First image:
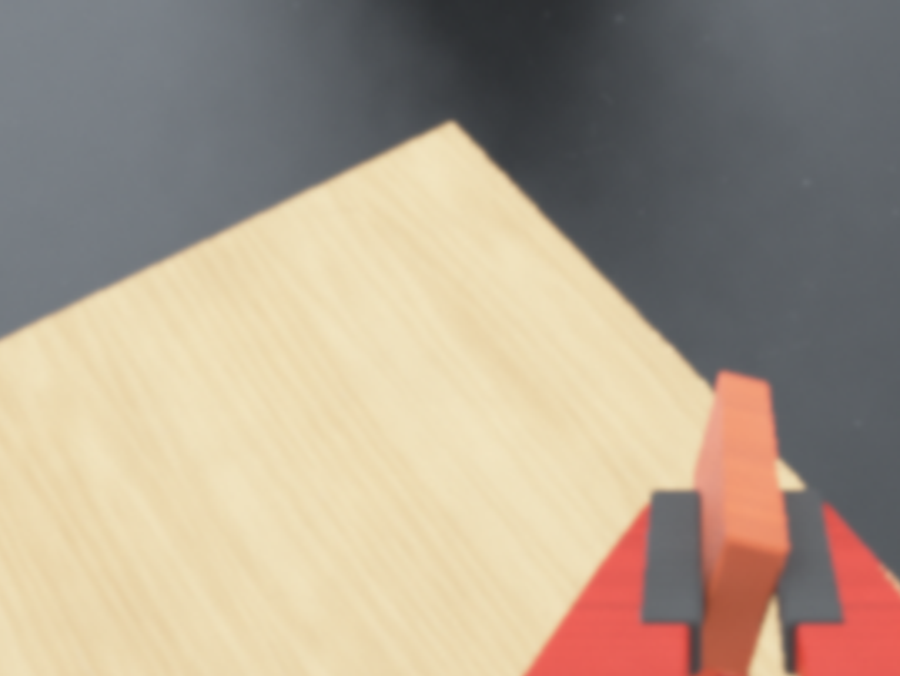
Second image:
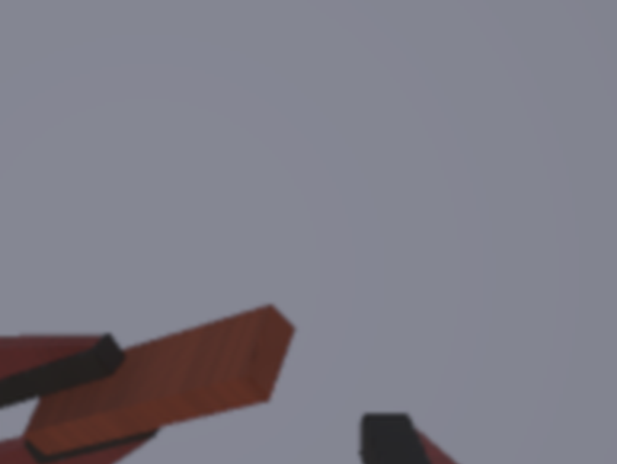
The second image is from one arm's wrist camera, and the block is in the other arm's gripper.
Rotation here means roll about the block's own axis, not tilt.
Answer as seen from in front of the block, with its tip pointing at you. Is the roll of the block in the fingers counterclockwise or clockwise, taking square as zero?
Counterclockwise
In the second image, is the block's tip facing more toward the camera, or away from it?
Toward
